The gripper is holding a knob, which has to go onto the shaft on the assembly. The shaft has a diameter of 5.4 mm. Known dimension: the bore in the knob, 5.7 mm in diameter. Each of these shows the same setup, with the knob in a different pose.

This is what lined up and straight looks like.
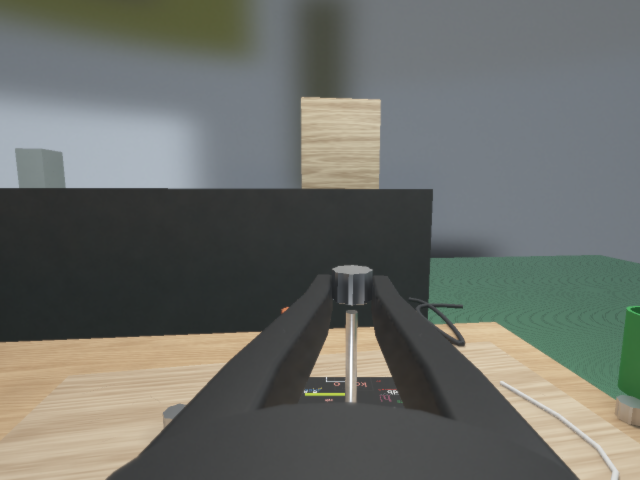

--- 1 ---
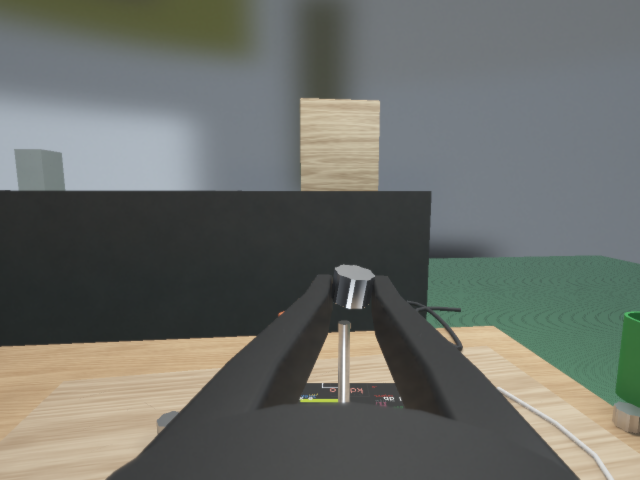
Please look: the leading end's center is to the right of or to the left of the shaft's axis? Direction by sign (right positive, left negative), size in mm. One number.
2
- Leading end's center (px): (349, 300)
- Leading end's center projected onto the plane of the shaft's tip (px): (349, 320)
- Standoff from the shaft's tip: 10 mm

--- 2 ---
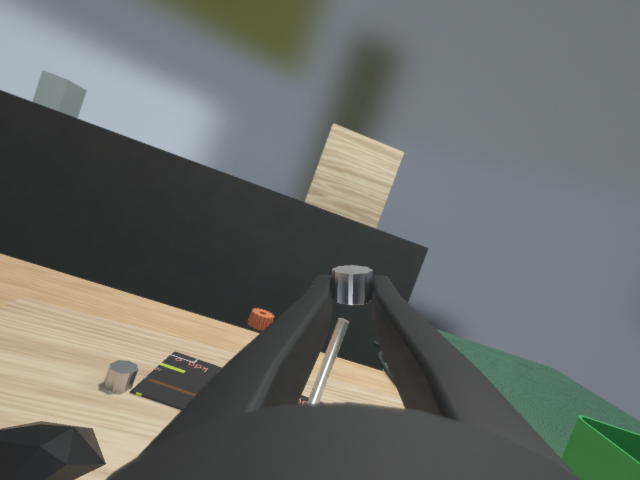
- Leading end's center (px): (351, 298)
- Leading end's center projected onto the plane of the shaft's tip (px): (343, 322)
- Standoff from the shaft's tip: 11 mm

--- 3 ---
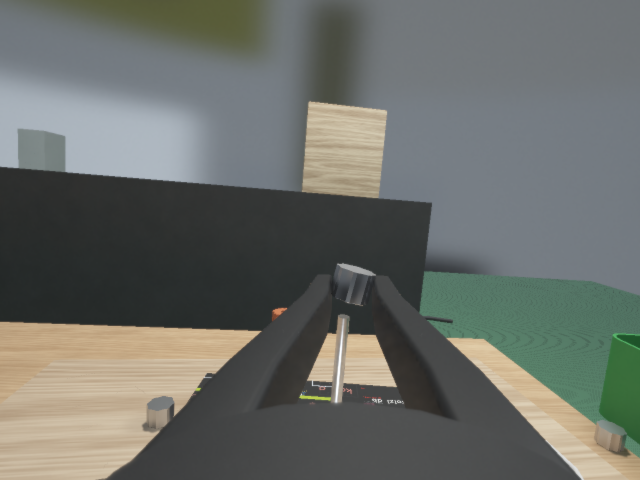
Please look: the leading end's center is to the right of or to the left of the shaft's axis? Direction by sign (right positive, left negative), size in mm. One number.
1
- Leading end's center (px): (348, 298)
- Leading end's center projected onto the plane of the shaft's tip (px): (346, 318)
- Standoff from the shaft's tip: 10 mm

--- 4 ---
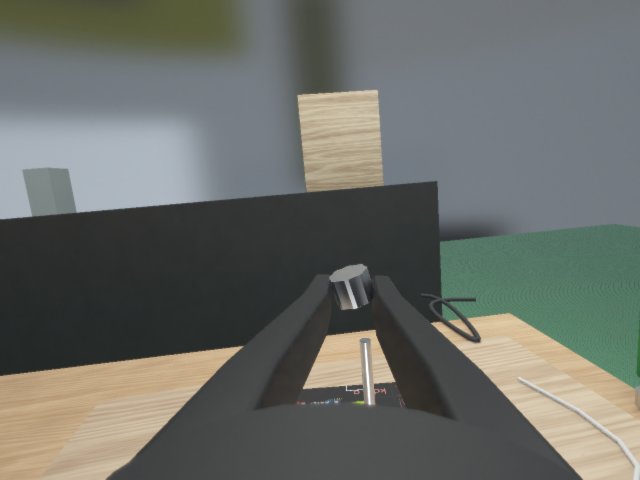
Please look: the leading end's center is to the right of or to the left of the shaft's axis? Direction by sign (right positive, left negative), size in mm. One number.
-2
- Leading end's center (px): (356, 299)
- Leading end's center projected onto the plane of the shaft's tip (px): (359, 342)
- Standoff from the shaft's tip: 21 mm
